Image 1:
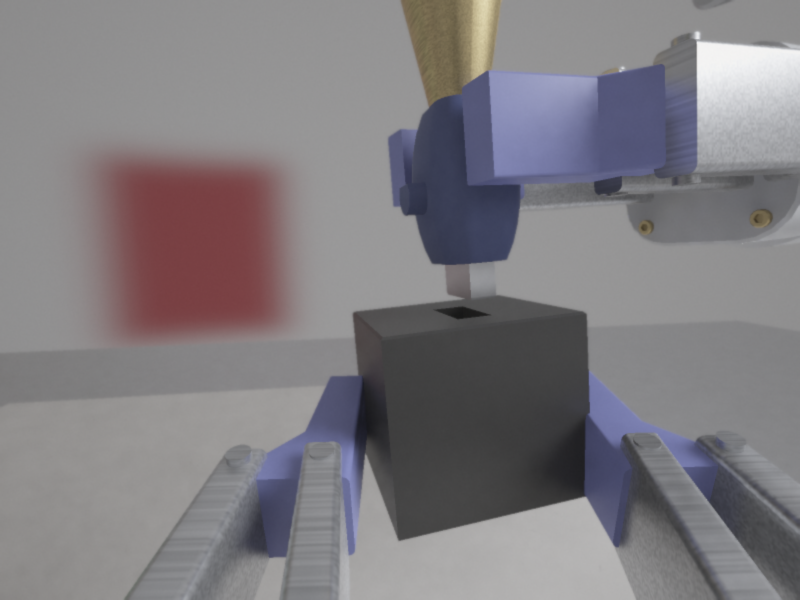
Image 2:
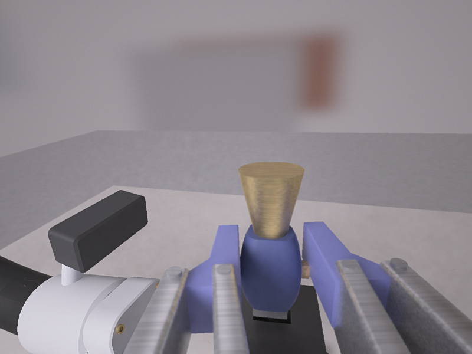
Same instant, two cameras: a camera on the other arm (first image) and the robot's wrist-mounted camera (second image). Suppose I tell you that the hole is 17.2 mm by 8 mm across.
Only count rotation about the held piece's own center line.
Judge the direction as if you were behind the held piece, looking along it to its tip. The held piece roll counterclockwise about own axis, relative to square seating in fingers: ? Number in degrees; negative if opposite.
-10
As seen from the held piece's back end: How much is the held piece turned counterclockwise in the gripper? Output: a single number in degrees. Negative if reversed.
-10
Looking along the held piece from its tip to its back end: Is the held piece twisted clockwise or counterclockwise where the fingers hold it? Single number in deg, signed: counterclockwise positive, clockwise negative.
10
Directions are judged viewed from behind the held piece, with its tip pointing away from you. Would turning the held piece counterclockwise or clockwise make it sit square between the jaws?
Counterclockwise
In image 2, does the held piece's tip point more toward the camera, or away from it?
Away
